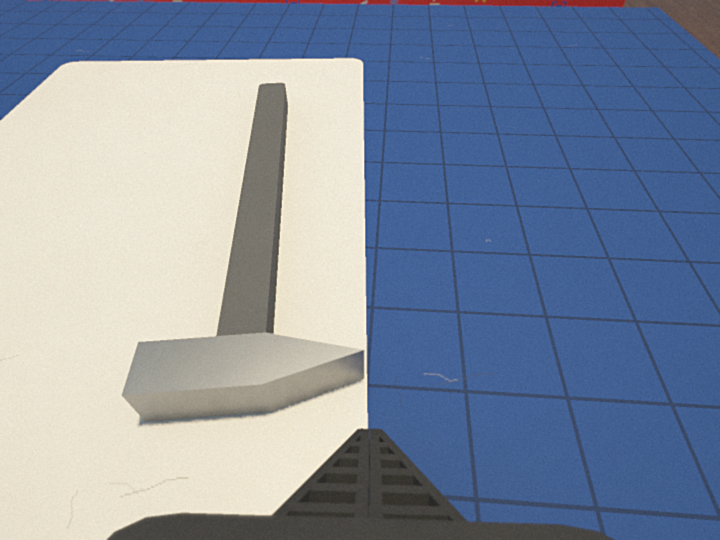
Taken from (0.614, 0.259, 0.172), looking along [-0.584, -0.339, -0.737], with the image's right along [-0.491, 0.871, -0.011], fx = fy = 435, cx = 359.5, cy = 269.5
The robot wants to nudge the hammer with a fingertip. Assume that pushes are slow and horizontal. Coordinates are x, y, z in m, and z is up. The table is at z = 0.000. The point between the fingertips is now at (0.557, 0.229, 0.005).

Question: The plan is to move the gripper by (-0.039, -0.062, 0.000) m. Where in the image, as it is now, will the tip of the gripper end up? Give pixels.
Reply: (295, 308)

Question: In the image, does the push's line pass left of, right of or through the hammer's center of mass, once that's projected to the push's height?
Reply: Right of it

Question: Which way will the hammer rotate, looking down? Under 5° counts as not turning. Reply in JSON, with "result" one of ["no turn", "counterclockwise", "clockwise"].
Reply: {"result": "counterclockwise"}

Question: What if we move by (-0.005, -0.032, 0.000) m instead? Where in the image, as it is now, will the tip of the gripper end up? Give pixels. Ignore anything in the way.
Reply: (307, 393)

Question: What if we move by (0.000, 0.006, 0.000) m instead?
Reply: (383, 448)

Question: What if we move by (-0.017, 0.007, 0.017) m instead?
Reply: (409, 390)

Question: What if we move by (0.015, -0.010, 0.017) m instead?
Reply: (322, 446)
